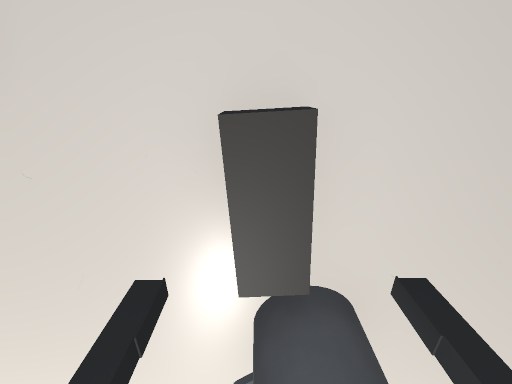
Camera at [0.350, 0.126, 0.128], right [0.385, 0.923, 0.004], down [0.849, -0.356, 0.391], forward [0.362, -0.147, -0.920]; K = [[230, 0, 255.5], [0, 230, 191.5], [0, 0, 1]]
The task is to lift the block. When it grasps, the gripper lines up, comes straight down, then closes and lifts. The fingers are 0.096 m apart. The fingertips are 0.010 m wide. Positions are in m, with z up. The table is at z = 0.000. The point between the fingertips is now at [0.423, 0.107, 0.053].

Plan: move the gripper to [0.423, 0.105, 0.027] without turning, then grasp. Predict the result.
The fingers miss it, and close on air.

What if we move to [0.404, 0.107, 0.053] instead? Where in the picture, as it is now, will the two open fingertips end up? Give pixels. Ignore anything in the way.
[141, 253] and [384, 251]

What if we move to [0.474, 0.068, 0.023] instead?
[173, 323] and [320, 322]

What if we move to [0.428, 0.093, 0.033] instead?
[164, 271] and [347, 269]

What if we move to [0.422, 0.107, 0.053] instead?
[166, 285] and [392, 283]

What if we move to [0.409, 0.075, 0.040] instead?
[105, 264] and [306, 263]

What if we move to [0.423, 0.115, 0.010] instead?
[204, 226] and [366, 225]

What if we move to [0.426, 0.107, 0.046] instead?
[175, 279] and [385, 278]
